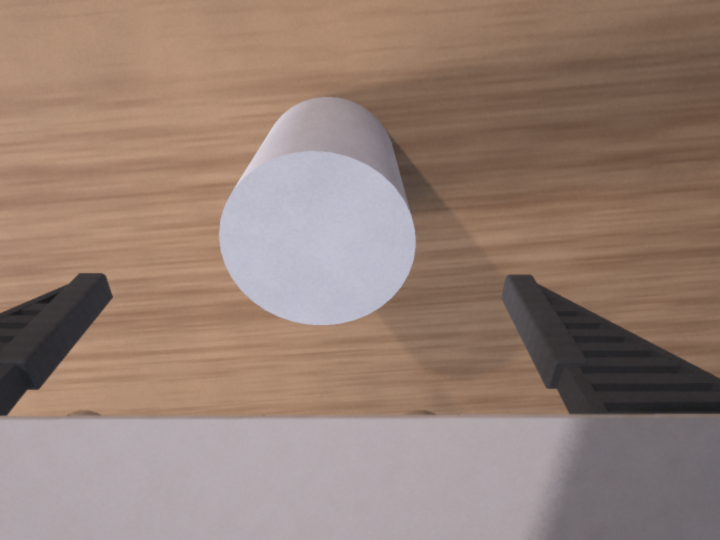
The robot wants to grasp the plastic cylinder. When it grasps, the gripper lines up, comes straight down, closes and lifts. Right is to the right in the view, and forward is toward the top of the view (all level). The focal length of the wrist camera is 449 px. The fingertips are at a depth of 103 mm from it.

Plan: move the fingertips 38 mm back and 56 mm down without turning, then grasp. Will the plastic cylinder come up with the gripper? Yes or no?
No

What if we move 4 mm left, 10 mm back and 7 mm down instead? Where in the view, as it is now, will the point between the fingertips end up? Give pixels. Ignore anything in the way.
(297, 302)

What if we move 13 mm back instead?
(311, 331)

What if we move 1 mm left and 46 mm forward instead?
(284, 70)

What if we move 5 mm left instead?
(286, 286)
